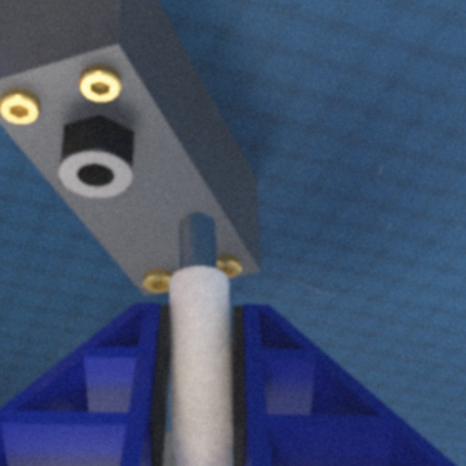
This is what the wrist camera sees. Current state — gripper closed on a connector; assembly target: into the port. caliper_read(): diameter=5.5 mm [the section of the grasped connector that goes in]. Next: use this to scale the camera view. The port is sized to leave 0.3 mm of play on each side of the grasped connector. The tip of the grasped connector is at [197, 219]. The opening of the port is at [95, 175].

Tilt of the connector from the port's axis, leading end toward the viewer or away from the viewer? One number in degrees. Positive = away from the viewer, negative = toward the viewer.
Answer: -1
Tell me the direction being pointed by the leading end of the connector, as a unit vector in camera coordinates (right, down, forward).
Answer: [-0.03, -0.86, 0.52]
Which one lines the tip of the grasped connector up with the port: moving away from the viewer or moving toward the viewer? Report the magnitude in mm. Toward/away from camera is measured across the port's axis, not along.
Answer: 4 mm away
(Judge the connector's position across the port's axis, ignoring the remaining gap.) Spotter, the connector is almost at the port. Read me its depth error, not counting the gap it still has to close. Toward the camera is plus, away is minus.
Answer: +4 mm
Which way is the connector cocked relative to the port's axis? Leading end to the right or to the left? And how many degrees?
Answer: 1° left
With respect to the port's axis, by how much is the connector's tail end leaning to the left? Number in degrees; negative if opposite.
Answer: -1
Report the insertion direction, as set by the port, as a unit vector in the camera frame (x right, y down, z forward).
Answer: [-0.01, -0.85, 0.53]
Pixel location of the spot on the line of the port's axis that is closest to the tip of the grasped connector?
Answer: [92, 229]
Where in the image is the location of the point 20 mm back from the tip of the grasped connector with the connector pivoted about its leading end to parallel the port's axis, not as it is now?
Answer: [197, 335]
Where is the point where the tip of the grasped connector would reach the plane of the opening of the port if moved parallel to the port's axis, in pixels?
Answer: [196, 164]
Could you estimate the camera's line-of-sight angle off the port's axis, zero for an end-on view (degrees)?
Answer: 52
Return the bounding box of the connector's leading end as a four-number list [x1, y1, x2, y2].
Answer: [184, 212, 209, 226]
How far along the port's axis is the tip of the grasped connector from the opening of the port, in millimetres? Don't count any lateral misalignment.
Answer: 11 mm
